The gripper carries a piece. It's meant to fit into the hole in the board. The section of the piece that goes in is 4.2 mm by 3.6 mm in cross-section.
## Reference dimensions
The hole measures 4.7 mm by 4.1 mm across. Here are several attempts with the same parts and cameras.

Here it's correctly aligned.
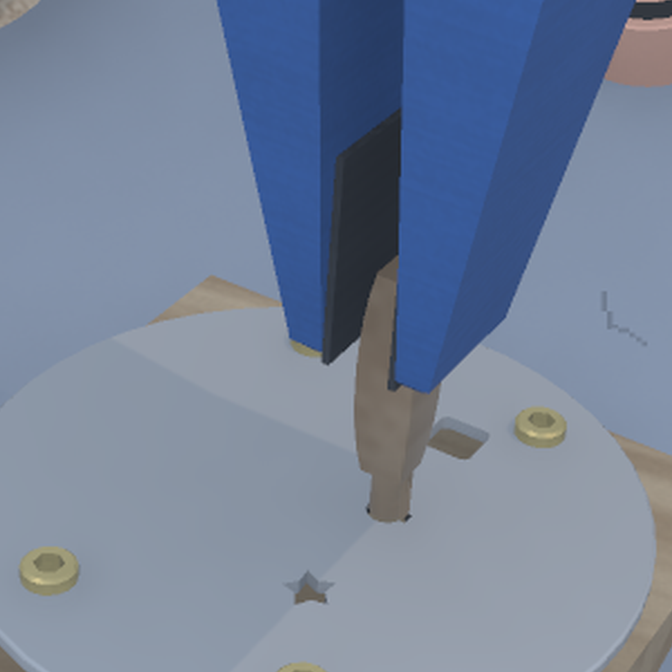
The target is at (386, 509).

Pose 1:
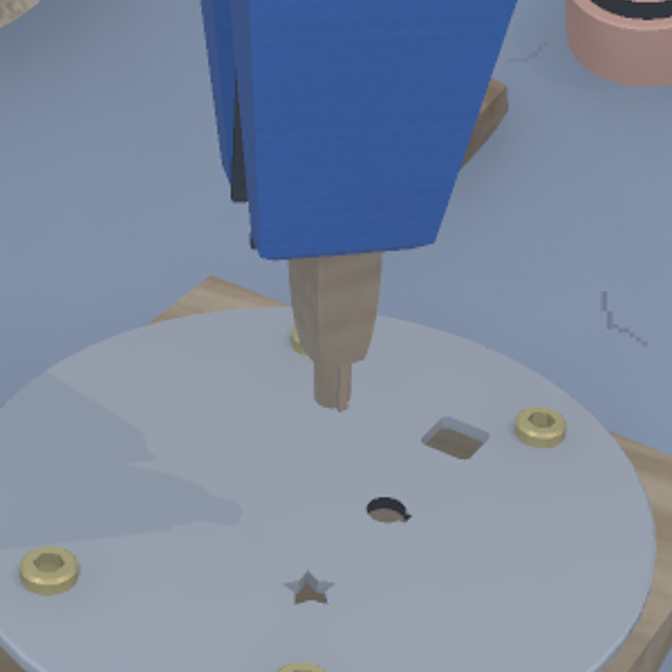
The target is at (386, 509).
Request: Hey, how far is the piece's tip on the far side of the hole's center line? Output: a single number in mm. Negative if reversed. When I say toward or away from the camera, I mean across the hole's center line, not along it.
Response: -5
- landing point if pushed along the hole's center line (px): (321, 538)

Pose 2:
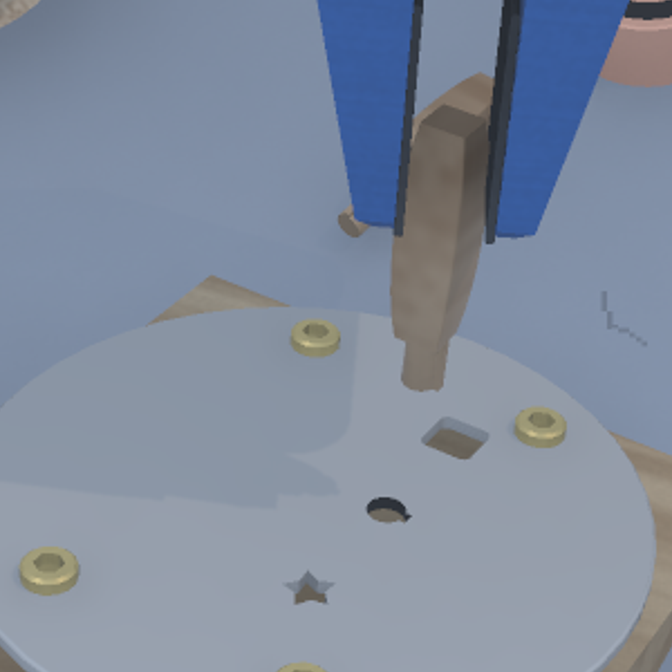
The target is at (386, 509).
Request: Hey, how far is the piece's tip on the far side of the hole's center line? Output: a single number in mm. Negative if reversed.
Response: 0
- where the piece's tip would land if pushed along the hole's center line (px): (405, 511)

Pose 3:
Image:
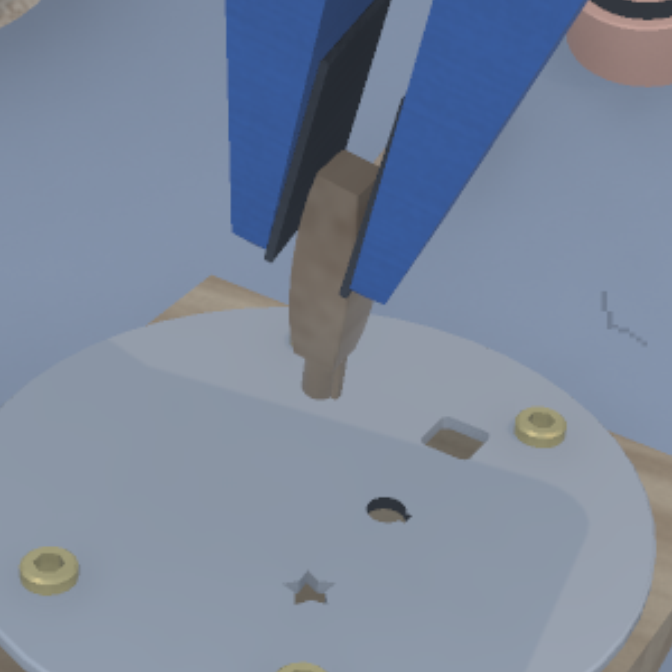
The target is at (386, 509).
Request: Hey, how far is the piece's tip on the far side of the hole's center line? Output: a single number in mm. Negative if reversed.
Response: 4
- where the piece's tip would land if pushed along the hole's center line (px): (312, 476)

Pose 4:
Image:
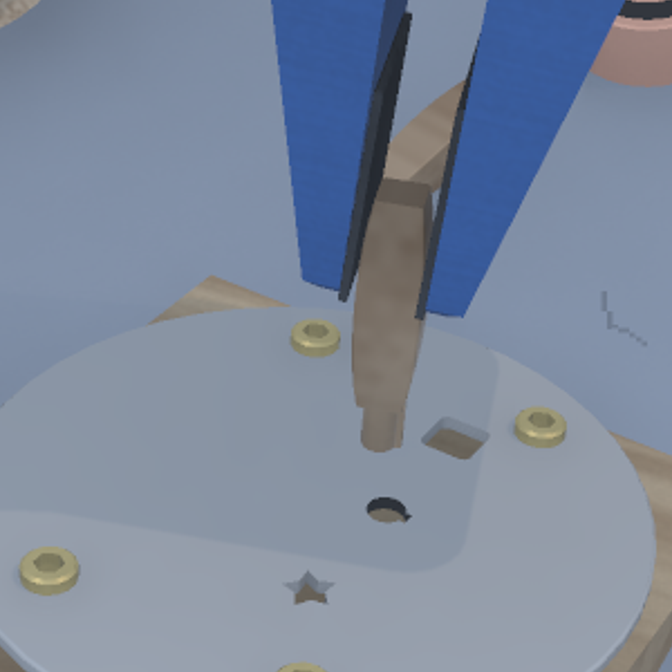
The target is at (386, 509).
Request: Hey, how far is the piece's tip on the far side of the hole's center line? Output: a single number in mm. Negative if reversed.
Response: 1
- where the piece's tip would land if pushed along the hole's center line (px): (372, 503)

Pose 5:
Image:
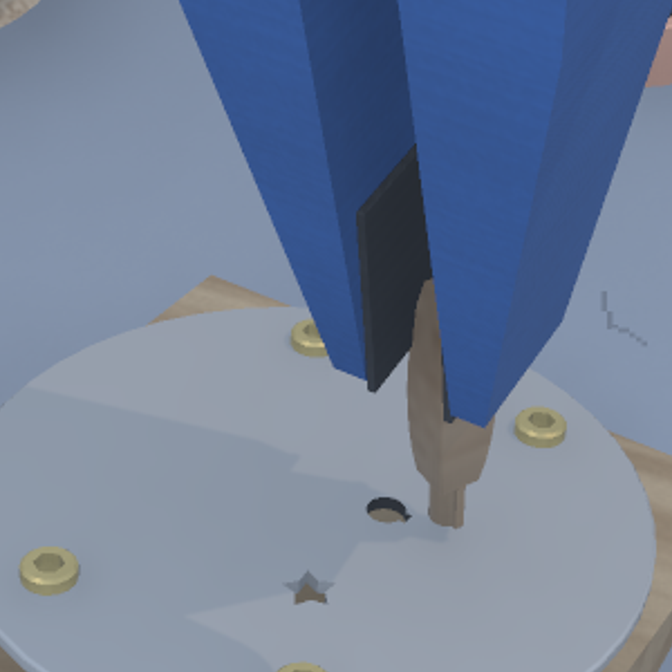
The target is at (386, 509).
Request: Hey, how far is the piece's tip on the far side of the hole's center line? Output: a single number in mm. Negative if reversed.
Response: -2
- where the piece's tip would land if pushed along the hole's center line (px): (444, 531)

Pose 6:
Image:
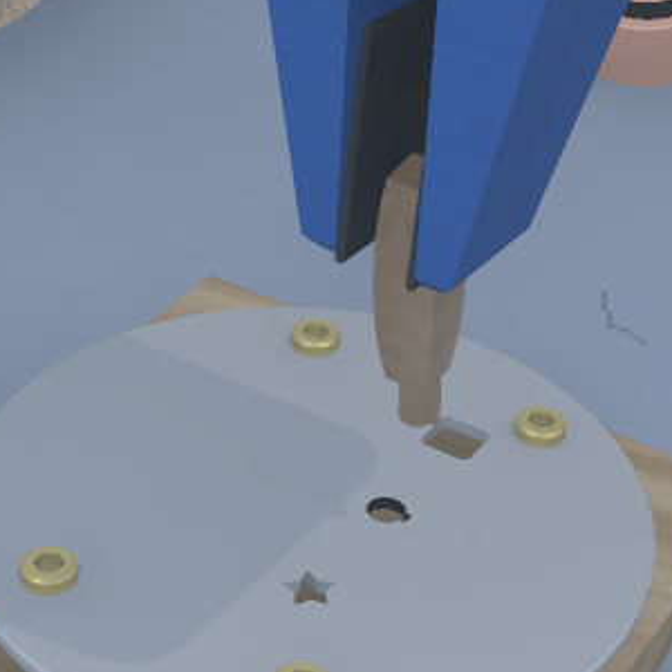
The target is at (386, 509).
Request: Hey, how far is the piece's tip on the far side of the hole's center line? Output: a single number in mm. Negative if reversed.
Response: -3
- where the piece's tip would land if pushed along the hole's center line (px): (404, 529)

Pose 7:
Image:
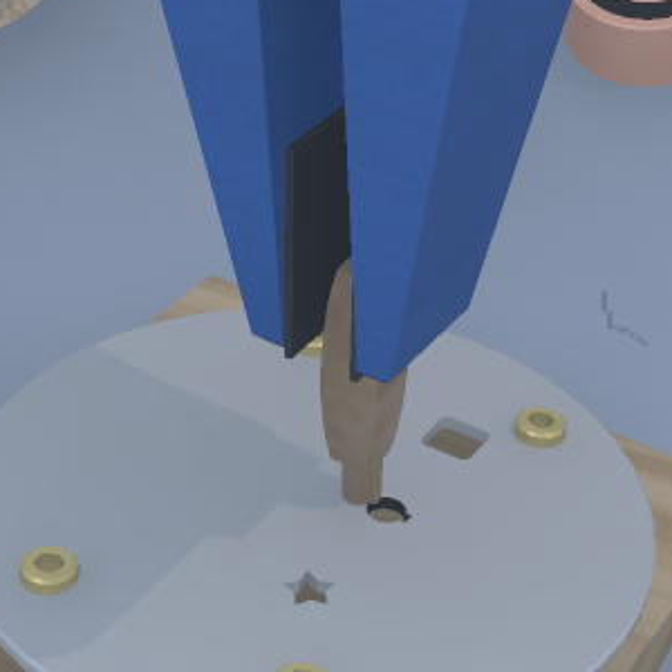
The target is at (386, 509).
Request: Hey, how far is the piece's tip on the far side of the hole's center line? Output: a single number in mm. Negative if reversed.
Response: 2
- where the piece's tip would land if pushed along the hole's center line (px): (358, 496)
